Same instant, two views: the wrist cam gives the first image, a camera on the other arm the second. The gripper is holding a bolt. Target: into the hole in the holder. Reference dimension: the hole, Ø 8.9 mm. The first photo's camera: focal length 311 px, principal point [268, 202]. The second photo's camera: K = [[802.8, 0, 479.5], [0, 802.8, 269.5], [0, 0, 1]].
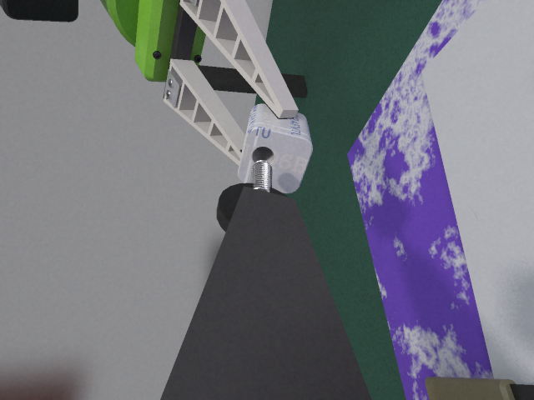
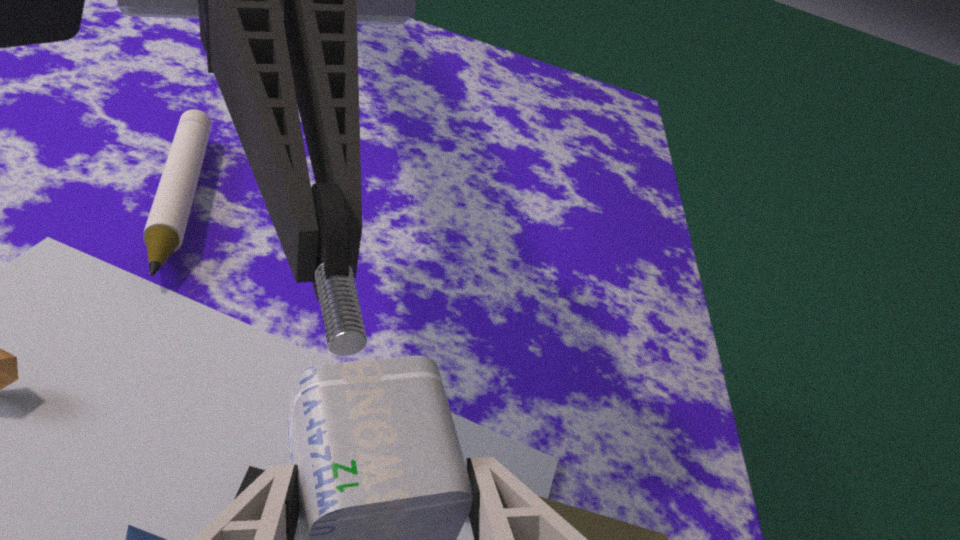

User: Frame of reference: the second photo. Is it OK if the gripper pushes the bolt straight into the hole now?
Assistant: Yes. It's lined up and straight, so push it straight in.

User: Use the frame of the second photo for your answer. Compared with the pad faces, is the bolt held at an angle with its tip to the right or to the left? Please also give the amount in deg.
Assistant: 0 deg
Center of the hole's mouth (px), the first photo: [263, 157]
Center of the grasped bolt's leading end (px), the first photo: [262, 168]
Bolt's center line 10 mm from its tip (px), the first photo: [260, 182]
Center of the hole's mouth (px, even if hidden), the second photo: [356, 385]
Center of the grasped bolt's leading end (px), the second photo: [347, 345]
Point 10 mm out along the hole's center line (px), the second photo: [347, 343]
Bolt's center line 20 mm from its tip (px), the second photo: [332, 269]
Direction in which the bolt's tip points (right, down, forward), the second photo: [0.26, 0.75, -0.61]
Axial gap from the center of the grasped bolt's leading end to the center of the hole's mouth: 9.6 mm
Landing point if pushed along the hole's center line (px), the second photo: [356, 385]
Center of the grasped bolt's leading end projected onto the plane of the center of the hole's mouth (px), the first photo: [263, 157]
